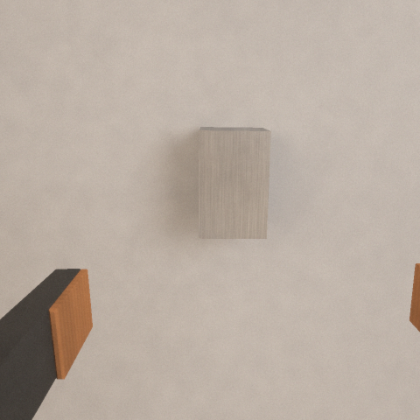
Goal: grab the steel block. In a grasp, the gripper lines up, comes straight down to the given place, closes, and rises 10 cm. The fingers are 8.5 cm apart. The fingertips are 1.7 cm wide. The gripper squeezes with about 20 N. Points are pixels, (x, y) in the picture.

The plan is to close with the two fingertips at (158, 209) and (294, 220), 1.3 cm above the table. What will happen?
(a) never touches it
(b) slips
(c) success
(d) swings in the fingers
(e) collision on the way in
c
